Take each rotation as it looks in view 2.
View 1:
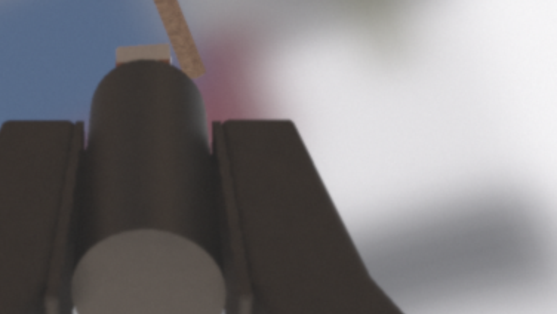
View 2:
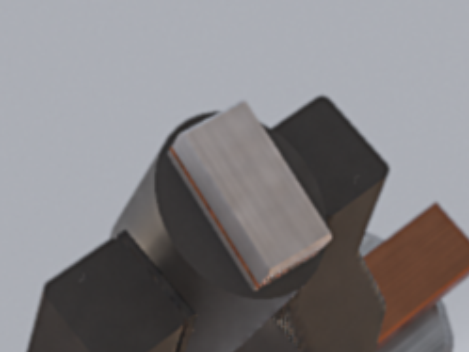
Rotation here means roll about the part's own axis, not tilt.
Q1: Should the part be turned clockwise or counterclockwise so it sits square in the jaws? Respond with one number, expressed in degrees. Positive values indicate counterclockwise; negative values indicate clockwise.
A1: 5
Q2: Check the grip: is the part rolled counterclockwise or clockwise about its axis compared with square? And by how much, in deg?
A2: clockwise, 5 degrees
